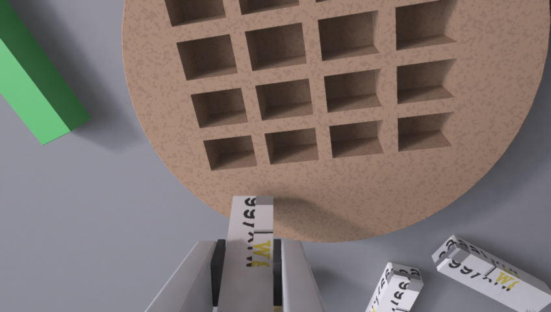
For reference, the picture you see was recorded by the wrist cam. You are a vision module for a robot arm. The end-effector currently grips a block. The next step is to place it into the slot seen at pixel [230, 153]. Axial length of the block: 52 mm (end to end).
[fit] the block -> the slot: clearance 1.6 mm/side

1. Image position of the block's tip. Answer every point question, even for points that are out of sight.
(253, 203)
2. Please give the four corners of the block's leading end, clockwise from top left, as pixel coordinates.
(236, 196), (270, 196), (270, 211), (237, 211)
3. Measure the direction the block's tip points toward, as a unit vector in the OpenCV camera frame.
[0.00, -0.56, 0.83]
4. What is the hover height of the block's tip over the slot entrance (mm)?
5.4 mm
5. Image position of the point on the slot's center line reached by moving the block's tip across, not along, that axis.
(227, 160)
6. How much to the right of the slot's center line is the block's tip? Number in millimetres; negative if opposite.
13.8
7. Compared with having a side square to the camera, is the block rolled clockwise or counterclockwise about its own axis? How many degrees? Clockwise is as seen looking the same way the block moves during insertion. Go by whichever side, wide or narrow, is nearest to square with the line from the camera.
Counterclockwise, 5°
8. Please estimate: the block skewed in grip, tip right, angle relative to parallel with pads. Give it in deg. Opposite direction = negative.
0
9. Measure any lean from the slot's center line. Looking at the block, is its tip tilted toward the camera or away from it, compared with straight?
toward
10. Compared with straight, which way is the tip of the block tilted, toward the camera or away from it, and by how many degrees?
Toward the camera, 5°
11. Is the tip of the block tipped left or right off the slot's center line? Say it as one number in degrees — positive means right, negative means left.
-7
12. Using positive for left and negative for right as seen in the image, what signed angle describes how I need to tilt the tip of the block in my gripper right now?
-7°
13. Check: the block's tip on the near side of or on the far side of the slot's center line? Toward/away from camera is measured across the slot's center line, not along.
Far side
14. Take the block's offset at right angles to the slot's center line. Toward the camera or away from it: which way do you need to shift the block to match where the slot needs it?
Toward
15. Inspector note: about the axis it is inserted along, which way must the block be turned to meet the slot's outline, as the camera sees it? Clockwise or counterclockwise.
counterclockwise
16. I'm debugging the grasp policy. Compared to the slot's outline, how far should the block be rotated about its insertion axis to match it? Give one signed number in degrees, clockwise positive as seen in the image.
-9°
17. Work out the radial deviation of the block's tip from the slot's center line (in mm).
19.5 mm
